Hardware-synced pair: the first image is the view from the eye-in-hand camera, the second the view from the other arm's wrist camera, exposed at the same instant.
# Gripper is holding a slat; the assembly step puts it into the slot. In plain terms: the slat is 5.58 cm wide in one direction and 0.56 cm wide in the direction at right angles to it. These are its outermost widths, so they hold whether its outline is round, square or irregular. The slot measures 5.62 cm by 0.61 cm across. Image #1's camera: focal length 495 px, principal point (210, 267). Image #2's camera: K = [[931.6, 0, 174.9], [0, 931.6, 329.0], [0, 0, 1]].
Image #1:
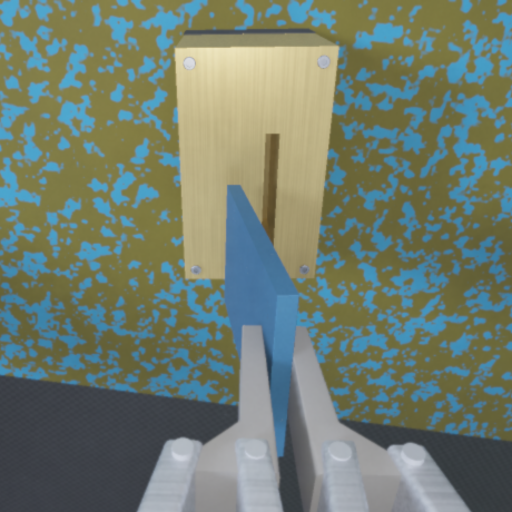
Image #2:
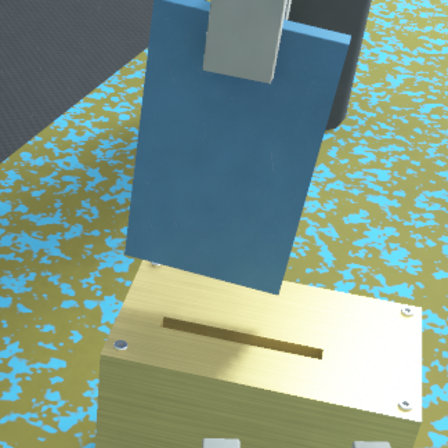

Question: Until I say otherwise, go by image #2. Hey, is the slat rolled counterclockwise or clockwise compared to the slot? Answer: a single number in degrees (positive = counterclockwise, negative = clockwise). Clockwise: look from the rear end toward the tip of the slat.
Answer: -1
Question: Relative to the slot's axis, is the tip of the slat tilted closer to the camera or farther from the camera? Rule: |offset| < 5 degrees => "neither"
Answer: farther
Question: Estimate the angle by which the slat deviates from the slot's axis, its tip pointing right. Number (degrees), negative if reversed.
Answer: -3
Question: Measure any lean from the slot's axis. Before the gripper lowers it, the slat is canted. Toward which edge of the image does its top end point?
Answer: Right
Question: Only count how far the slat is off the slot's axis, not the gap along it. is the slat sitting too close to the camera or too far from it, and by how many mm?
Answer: too far from the camera, 19 mm
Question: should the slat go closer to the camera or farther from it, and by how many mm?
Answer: closer to the camera, 19 mm
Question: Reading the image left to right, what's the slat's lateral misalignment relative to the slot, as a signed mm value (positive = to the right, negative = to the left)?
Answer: -17 mm
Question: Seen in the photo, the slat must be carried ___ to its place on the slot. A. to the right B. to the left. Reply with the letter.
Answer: A
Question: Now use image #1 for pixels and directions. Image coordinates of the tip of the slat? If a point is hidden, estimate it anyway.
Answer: (231, 245)
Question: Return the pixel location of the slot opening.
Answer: (269, 195)
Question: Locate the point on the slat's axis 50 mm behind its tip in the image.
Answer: (251, 301)
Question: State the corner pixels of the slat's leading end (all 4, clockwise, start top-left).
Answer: (226, 184), (240, 184), (236, 299), (224, 299)
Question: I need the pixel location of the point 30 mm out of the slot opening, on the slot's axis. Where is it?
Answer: (276, 224)
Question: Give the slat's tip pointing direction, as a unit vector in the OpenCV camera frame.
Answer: [-0.10, -0.44, 0.89]
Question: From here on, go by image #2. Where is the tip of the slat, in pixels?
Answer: (202, 270)
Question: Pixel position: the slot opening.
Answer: (241, 337)
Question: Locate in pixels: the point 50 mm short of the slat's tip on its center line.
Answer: (226, 151)
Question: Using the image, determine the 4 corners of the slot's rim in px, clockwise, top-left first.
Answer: (163, 316), (323, 349), (322, 360), (159, 326)
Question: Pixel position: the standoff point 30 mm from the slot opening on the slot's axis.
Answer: (254, 265)
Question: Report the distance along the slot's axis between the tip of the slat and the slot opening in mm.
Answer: 13 mm
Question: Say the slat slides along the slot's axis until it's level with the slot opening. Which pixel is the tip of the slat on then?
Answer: (198, 299)
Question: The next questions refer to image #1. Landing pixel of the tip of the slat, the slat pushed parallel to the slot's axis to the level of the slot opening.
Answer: (231, 232)
